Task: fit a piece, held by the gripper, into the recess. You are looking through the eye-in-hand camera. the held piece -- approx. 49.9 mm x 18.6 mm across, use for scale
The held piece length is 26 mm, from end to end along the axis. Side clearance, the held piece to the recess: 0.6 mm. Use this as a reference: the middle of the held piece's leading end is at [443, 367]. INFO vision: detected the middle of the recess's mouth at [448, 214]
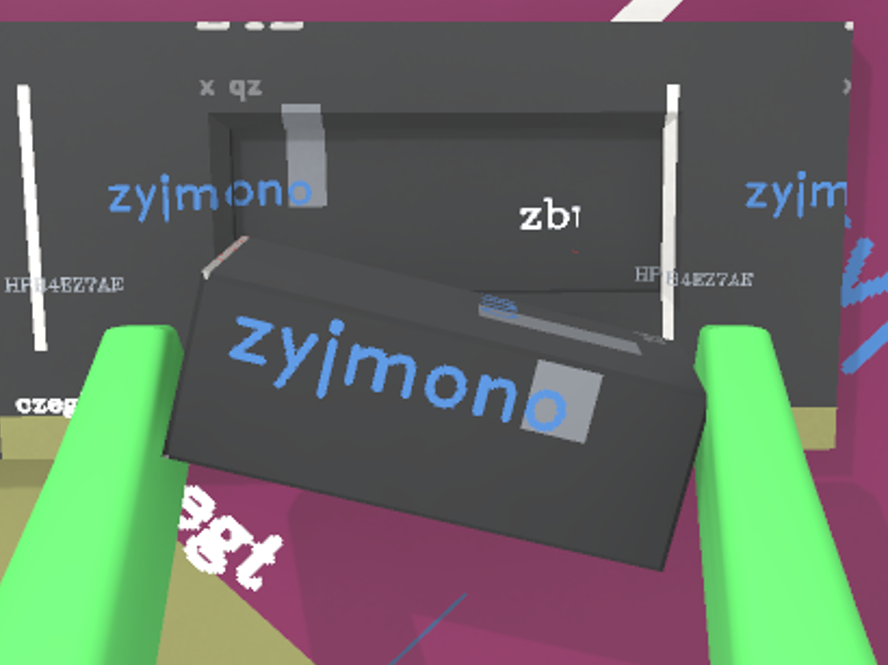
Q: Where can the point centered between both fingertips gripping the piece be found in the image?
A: [441, 362]

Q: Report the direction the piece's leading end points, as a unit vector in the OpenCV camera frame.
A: [-0.04, -0.18, 0.98]

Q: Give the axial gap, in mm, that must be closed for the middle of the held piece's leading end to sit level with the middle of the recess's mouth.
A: Unclear from nearly end-on: about 1 to 19 mm. A side view would settle it.

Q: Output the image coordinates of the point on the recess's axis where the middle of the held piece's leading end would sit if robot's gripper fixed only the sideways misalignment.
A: [447, 226]

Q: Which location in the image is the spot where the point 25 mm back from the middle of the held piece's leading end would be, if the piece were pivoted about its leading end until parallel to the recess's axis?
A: [440, 428]

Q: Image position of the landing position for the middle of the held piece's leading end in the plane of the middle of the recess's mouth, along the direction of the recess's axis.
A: [444, 347]

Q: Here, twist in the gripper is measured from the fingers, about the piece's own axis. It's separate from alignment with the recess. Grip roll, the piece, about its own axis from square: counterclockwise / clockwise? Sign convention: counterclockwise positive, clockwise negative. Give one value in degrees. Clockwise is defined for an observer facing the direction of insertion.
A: -14

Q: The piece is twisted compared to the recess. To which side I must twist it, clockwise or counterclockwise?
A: Counterclockwise

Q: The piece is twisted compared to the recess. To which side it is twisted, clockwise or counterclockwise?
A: Clockwise

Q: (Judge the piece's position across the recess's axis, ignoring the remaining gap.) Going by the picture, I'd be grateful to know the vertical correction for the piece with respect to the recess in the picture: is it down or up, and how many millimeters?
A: Up, 16.1 mm

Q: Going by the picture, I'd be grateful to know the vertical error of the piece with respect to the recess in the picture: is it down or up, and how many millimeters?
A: Down, 16.1 mm
